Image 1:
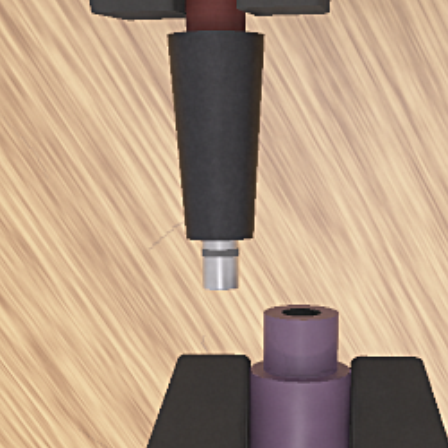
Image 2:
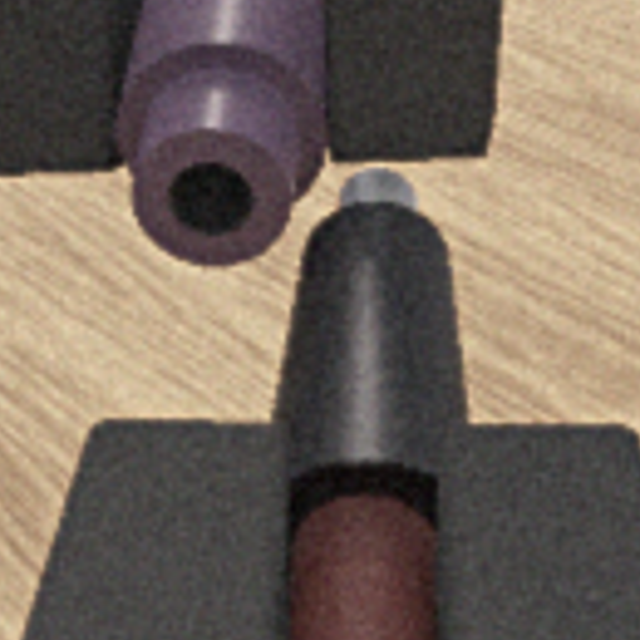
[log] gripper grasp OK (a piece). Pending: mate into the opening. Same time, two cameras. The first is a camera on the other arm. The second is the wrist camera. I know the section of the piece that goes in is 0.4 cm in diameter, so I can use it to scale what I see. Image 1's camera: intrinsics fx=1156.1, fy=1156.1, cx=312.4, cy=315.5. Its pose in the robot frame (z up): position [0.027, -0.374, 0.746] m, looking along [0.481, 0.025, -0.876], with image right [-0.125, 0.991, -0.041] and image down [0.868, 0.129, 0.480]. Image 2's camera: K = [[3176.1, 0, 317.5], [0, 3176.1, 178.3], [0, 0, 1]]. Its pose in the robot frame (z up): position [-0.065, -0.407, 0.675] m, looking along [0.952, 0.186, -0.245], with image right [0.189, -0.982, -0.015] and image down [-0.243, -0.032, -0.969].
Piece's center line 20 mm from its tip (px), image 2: (369, 452)
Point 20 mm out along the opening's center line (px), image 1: (303, 129)
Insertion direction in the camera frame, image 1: [-0.02, 0.98, 0.21]
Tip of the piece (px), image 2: (378, 199)
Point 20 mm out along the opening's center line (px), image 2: (171, 426)
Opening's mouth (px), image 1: (301, 312)
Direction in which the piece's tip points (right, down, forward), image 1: [0.01, 0.99, 0.15]
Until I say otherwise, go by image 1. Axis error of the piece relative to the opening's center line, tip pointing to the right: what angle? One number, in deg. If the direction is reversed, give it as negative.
1
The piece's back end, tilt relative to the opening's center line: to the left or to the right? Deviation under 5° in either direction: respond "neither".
neither
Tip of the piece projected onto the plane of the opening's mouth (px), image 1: (221, 313)
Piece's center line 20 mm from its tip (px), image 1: (217, 100)
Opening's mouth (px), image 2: (211, 199)
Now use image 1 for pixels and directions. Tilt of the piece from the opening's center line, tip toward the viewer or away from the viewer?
Toward
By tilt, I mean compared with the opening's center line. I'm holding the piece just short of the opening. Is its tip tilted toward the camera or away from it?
Toward the camera.
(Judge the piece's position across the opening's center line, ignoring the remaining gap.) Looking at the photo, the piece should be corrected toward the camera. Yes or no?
No
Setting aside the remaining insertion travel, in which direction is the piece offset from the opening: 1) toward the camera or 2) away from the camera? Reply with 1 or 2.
1
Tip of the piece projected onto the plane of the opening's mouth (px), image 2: (380, 169)
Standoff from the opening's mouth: 0.29 cm
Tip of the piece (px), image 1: (221, 287)
